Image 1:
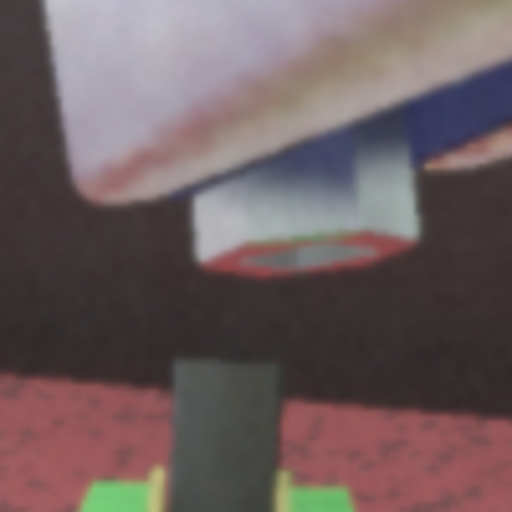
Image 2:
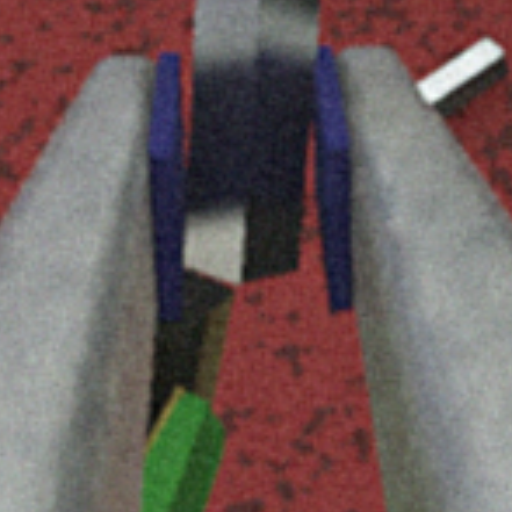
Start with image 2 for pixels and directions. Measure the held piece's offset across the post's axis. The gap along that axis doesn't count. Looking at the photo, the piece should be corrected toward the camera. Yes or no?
No

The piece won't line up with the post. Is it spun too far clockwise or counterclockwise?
It's spun 32.6° too far clockwise.

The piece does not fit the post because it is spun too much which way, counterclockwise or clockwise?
clockwise

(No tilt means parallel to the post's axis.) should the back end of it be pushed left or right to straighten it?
right

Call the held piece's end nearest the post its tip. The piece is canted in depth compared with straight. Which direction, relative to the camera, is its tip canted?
Toward the camera

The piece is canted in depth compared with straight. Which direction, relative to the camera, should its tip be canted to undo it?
Away from the camera

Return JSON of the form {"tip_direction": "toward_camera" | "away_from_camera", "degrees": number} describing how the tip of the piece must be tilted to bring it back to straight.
{"tip_direction": "away_from_camera", "degrees": 3.9}

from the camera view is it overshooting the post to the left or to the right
to the right
